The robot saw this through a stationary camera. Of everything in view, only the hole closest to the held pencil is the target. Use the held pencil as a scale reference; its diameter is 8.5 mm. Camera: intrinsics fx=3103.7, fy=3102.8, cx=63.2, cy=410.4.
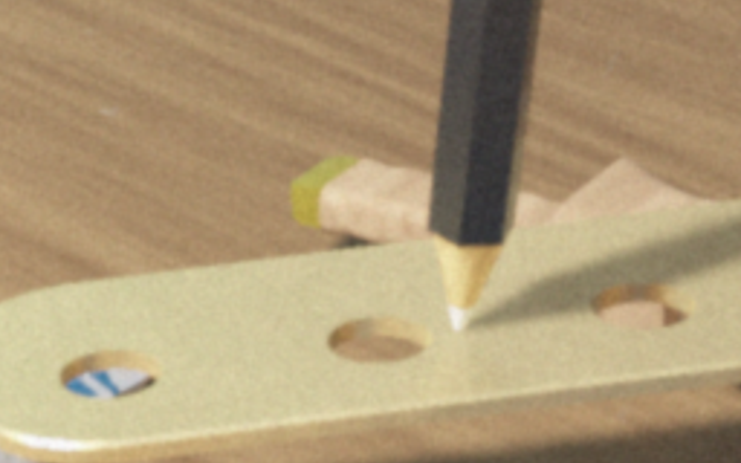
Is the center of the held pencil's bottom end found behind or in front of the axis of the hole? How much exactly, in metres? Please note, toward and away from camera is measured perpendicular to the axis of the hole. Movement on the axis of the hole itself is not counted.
0.0016 m behind
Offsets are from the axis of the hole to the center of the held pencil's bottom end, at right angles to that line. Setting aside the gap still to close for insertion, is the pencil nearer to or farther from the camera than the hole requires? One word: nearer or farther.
farther
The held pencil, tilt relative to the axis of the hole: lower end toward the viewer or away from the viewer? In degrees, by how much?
3 degrees away
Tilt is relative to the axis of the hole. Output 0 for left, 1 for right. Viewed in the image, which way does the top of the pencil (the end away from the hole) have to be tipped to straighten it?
0
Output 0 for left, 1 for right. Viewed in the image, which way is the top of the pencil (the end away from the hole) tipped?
1
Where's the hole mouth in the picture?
[378, 339]
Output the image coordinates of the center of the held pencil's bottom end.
[459, 327]
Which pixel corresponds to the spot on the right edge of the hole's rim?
[430, 338]
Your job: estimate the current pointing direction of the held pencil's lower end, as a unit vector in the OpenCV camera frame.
[-0.03, 0.85, 0.53]
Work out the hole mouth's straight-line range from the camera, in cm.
29.6 cm
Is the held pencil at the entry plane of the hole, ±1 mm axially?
yes
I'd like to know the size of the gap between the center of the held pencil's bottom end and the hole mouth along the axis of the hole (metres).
0.0002
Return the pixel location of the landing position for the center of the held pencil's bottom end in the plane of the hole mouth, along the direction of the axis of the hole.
[459, 329]
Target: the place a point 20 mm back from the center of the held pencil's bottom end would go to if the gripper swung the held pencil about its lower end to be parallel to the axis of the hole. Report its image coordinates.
[455, 134]
